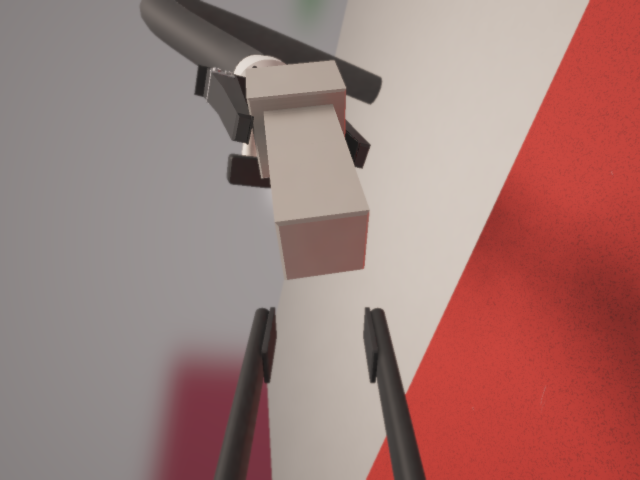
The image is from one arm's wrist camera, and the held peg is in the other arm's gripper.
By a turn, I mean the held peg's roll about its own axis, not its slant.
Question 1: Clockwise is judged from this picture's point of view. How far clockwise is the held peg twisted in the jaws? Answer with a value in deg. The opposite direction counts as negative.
-22
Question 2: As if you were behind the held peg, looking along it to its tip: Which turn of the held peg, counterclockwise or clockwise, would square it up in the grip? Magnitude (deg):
22° counterclockwise
